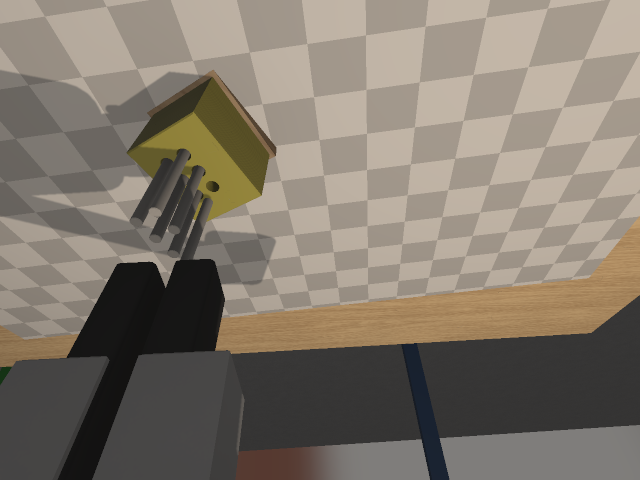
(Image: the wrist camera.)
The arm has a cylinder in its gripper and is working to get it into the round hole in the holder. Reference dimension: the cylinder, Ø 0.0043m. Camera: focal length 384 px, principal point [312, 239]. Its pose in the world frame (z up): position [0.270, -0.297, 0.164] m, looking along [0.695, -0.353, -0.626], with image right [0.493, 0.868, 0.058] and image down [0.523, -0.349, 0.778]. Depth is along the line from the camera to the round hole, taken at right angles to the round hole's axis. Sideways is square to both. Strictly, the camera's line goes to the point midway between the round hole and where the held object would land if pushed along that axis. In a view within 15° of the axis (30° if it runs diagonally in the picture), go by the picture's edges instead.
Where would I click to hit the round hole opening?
[212, 186]
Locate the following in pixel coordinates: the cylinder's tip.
[208, 201]
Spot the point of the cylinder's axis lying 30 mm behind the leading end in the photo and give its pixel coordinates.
[188, 253]
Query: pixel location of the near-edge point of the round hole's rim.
[214, 181]
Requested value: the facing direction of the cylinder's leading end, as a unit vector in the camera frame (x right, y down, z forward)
[0.07, -0.74, 0.66]
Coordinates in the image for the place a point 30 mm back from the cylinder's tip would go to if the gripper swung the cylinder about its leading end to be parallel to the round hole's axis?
[191, 249]
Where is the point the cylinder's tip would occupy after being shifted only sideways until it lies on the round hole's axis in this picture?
[211, 189]
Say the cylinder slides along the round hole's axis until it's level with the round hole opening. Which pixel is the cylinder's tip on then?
[209, 198]
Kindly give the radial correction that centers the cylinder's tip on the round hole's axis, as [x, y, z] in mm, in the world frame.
[-4.1, 5.3, -0.7]
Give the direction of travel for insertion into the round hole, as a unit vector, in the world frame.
[0.16, 0.00, -0.99]
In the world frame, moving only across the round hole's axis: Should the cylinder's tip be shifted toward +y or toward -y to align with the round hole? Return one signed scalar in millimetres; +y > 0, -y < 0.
5.3
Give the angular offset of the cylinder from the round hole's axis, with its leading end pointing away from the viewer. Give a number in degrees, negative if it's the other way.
-6
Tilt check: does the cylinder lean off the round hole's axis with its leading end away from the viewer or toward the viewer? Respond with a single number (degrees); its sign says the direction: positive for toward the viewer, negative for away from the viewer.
6
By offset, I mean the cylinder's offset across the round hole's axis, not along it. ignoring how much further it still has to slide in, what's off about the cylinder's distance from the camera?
it's too far
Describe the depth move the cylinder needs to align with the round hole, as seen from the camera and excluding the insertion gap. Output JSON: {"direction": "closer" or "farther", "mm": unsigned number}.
{"direction": "closer", "mm": 6.7}
